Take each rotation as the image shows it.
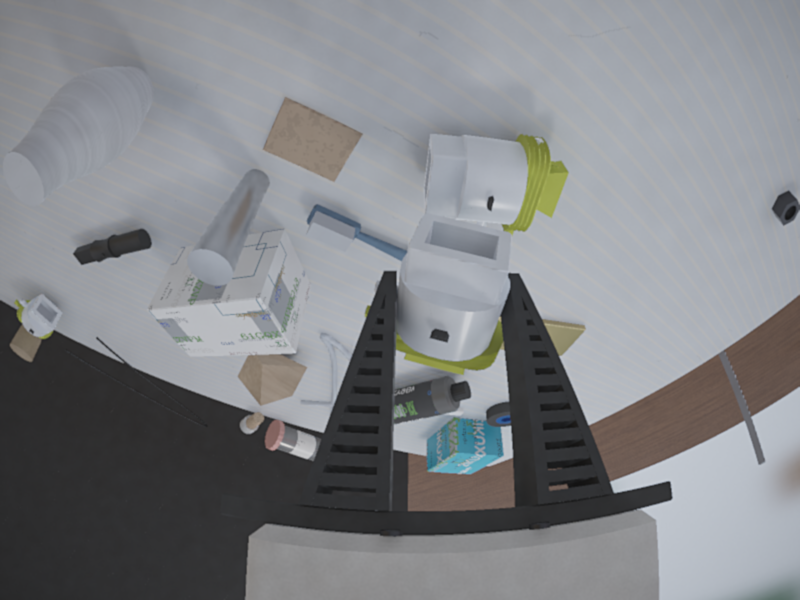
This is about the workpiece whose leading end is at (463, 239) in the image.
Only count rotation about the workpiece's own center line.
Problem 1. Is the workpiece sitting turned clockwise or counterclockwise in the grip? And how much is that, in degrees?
clockwise, 14.9°

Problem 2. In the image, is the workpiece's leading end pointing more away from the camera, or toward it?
toward

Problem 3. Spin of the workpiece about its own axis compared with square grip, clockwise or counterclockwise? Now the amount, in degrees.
clockwise, 14.9°
